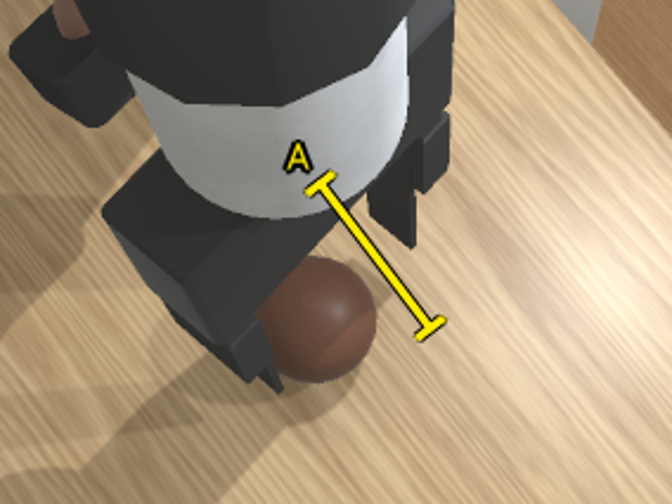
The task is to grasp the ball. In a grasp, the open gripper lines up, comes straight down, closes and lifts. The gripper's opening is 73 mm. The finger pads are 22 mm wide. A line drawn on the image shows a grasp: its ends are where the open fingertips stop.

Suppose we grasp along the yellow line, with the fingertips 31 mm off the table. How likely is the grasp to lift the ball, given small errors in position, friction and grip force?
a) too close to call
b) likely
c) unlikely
c
